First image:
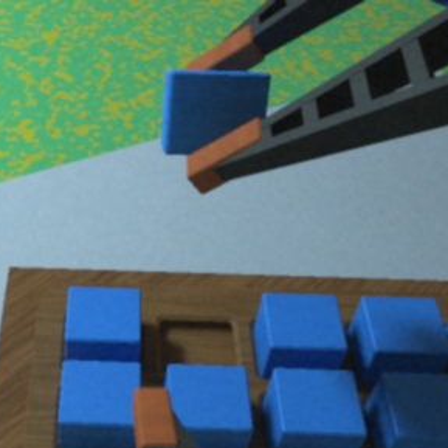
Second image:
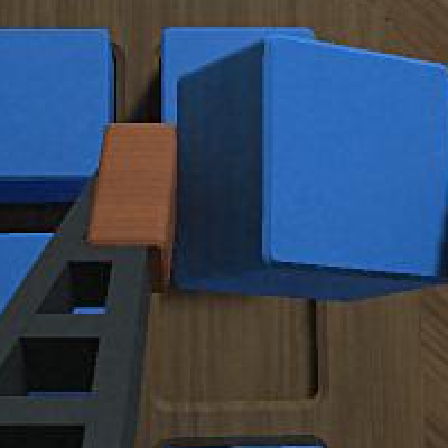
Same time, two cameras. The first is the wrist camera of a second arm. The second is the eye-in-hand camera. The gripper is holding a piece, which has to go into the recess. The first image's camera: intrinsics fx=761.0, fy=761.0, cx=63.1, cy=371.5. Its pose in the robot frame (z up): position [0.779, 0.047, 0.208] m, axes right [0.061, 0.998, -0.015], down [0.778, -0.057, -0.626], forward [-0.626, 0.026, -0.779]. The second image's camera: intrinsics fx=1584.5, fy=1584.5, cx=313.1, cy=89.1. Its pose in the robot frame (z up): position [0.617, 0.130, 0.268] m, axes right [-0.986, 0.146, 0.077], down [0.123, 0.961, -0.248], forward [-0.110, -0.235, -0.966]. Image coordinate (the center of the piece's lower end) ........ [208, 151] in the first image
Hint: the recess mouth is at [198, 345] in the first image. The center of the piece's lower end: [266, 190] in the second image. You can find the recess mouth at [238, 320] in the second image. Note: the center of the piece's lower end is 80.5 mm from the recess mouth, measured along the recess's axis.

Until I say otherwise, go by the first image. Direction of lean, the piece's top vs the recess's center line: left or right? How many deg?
4 deg left
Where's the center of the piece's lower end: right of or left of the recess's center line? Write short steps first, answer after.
Leading end at [208, 151], recess at [198, 345]
Gap along the axis ≈ 80.5 mm
Pushed straight in, it lands at [178, 343]
Its miss has a component of 19.7 px left
Scale that way ≈ 2.84 px/mm
Offset = 19.7 / 2.84 = 6.9 mm
Final answer: left
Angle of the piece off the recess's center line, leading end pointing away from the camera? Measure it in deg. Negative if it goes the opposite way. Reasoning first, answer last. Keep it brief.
If it were straight, the piece would be seen about 55° from end-on
It's seen about 84° from end-on
Its top leans 84 - 55 = 29° farther from the camera, so its leading end points closer to the camera
Final answer: -29
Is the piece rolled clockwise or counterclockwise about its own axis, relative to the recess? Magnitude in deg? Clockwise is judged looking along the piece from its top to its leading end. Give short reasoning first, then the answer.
Across its leading end, its midline runs from [164, 149] to [252, 152]
Matched to the recess, that would run from [164, 150] to [252, 152]
So it's rolled about 1° clockwise
Final answer: 1 deg clockwise
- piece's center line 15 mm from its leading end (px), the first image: [213, 93]
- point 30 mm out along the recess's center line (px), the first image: [209, 285]
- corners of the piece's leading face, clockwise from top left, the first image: [162, 145], [246, 148], [259, 157], [166, 154]
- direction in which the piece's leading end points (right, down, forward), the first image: [-0.02, 0.93, 0.38]
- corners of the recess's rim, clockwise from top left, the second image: [158, 242], [315, 240], [319, 399], [158, 402]
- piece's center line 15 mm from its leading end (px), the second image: [337, 168]
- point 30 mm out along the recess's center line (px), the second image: [244, 298]
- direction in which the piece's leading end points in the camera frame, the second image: [-0.55, 0.21, 0.81]
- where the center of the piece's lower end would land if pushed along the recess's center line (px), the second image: [243, 279]
